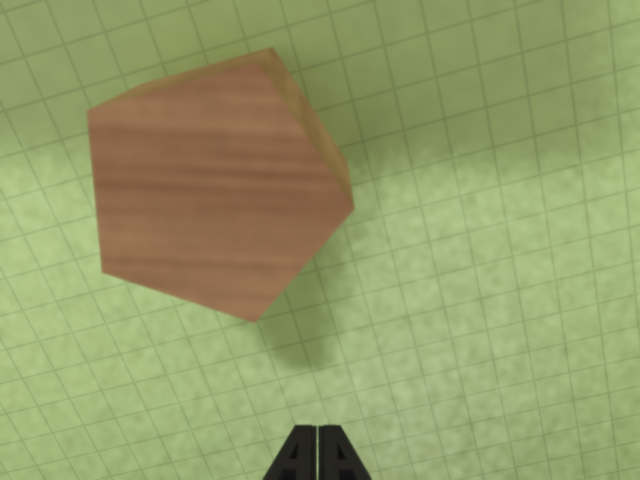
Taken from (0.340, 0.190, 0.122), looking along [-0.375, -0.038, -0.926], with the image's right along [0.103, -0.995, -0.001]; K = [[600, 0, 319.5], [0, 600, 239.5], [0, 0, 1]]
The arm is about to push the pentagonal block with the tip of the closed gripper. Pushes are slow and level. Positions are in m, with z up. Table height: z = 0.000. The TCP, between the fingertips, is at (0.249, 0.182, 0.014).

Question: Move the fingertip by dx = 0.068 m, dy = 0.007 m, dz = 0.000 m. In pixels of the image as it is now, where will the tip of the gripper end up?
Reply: (319, 132)

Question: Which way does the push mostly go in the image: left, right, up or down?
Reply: up

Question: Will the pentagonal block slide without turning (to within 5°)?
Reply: No

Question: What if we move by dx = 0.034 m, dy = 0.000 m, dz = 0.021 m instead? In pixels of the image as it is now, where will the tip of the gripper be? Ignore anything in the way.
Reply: (337, 358)

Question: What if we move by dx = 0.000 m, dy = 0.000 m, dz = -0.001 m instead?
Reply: (317, 432)
